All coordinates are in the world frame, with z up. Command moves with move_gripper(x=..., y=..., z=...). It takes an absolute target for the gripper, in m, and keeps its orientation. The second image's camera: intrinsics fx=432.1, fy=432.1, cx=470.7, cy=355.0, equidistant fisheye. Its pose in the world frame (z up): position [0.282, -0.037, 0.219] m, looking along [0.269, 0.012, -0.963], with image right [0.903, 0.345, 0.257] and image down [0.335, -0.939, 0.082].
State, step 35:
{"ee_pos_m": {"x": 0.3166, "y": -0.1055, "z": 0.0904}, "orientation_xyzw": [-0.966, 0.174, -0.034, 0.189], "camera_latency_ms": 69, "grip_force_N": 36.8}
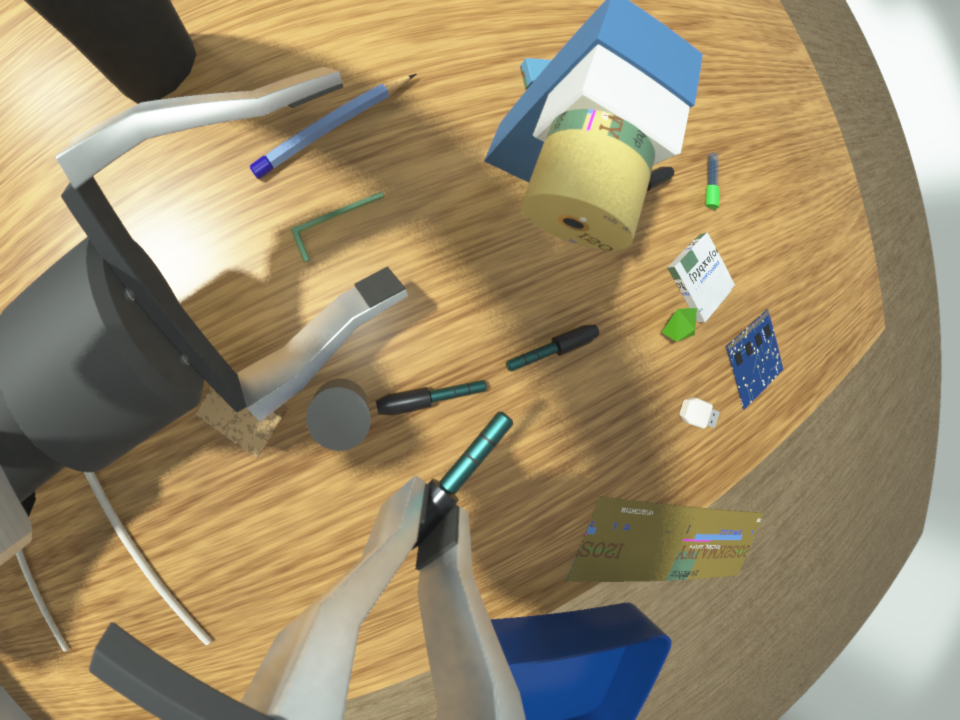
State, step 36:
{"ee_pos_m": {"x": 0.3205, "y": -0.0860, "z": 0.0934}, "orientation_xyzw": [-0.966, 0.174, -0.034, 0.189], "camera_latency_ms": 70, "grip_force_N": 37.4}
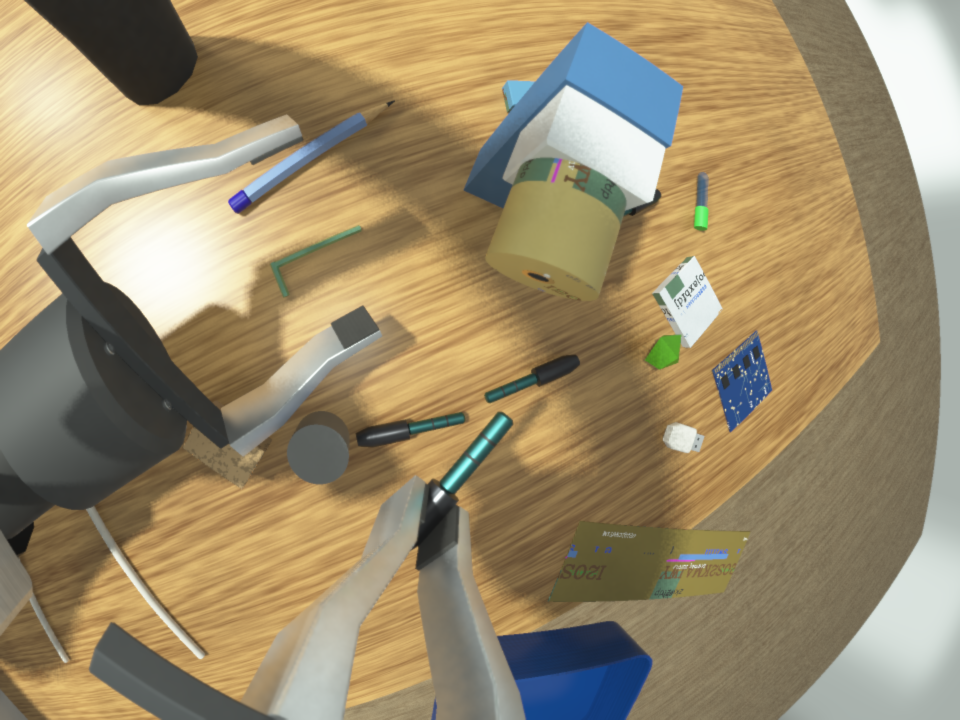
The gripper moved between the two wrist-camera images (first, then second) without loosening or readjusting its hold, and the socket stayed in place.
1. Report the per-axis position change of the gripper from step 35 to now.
{"x": 0.0039, "y": 0.0195, "z": 0.0030}
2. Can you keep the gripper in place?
move_gripper(x=0.3205, y=-0.0860, z=0.0934)
